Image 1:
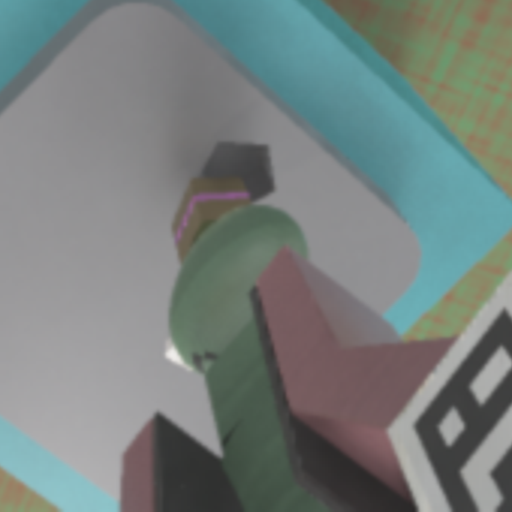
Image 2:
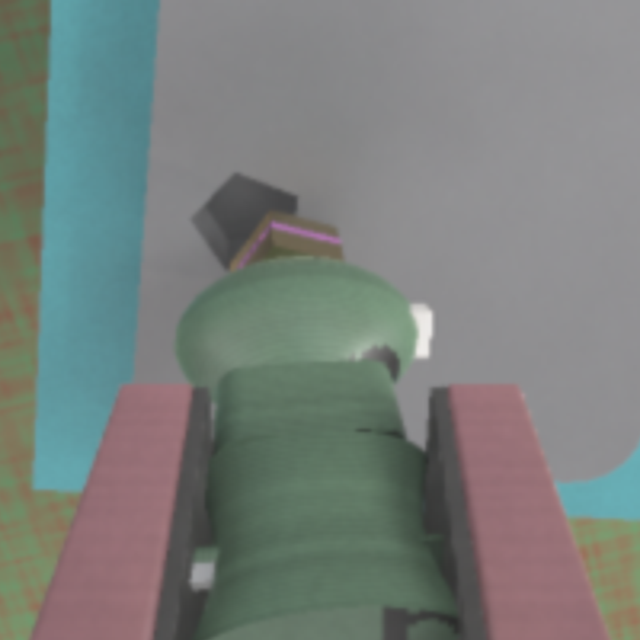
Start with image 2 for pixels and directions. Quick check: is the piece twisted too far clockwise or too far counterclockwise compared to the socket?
counterclockwise

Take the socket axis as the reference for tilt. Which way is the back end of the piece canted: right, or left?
It's canted right.

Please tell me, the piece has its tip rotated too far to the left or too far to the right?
Too far to the left.

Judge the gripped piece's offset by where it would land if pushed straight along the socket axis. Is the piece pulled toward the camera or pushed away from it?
pushed

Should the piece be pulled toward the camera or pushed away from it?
pulled

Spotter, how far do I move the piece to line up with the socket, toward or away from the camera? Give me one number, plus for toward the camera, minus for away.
+2.4 mm

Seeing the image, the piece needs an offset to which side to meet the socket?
The left

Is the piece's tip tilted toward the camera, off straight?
No.

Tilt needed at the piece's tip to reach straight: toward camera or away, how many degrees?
Toward, 3.6°
